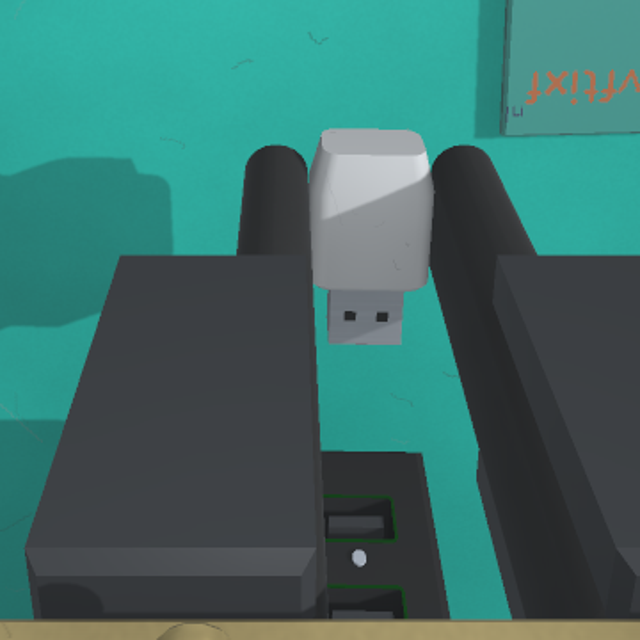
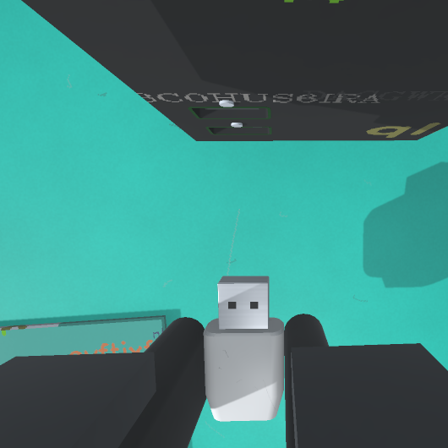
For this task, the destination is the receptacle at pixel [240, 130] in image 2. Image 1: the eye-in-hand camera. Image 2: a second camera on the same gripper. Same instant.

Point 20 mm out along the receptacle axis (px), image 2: (243, 232)
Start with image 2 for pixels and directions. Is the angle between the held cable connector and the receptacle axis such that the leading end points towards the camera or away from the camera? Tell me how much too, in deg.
3 degrees towards
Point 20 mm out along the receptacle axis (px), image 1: (359, 416)
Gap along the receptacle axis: 30.5 mm
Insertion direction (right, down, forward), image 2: [-0.01, -0.99, -0.10]
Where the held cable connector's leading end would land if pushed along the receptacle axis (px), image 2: (240, 135)
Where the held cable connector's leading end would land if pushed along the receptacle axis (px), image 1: (357, 486)
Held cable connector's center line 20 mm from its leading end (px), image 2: (245, 364)
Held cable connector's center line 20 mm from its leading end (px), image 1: (368, 212)
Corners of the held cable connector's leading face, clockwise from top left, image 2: (221, 275), (269, 275), (268, 282), (217, 282)
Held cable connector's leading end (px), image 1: (362, 332)
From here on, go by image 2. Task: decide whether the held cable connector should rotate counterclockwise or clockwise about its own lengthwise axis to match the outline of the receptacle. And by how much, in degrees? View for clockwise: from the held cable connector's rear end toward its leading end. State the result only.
1 degree clockwise
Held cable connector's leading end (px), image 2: (244, 279)
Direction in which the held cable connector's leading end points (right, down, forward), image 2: [0.01, -0.99, -0.15]
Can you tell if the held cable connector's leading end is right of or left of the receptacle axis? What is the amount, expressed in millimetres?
0.1 mm left
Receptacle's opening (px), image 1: (356, 518)
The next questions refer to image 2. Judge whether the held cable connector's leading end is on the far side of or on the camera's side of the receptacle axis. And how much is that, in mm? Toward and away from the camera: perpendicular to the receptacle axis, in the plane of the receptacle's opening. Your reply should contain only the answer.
5.2 mm to the far side
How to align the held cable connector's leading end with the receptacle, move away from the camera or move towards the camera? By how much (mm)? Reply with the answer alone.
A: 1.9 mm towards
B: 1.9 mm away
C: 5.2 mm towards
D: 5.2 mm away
C
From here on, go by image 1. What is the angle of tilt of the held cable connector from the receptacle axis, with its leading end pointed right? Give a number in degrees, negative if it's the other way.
-1
